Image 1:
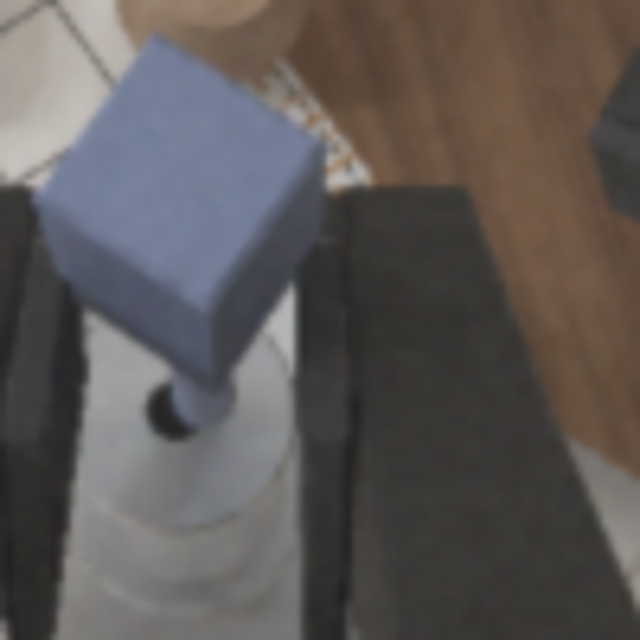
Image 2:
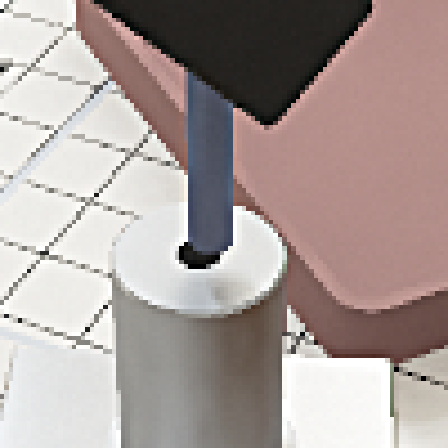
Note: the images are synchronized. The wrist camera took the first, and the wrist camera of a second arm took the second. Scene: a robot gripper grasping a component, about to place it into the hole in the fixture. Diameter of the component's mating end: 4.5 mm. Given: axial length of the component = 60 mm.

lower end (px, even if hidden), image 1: (205, 399)
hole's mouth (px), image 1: (175, 410)
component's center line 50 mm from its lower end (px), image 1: (186, 220)
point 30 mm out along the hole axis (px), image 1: (163, 320)
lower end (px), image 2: (211, 244)
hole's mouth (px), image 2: (198, 254)
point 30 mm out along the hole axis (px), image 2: (195, 2)
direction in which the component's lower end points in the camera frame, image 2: [-0.01, 0.77, 0.63]
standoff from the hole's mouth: 2.8 mm
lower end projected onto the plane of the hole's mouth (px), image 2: (211, 265)
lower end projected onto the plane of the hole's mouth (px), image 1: (205, 406)

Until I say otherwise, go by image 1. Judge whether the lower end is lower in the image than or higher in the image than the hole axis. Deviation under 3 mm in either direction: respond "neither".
neither
